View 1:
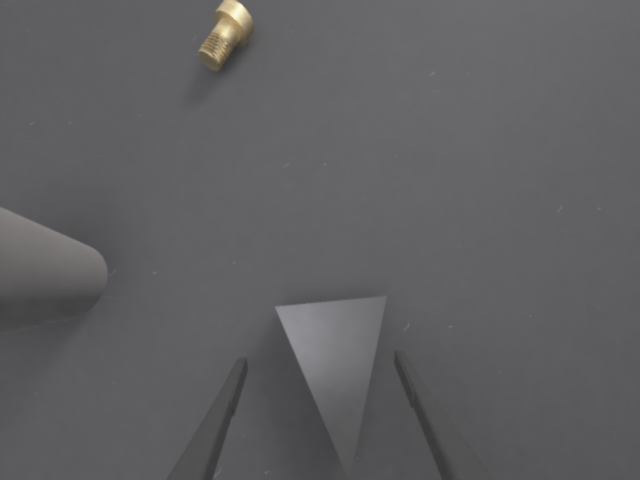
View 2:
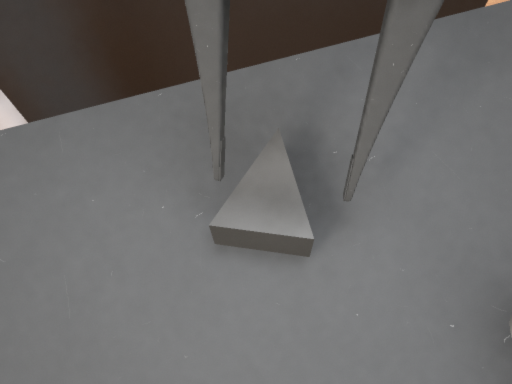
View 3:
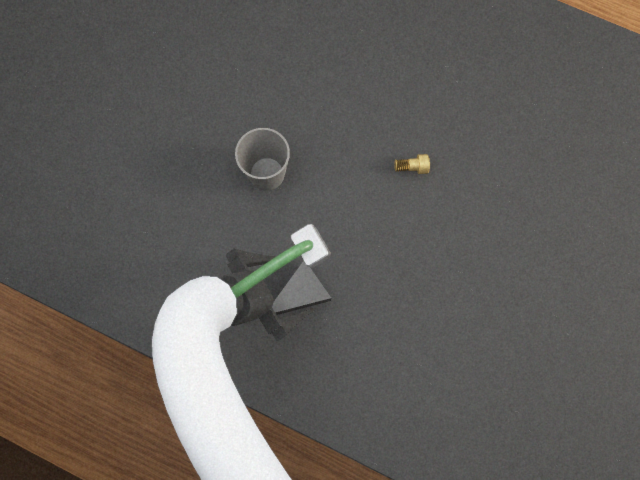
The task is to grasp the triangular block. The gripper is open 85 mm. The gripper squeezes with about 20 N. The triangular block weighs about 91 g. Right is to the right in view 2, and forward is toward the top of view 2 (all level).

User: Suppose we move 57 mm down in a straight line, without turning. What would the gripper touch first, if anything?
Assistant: The table
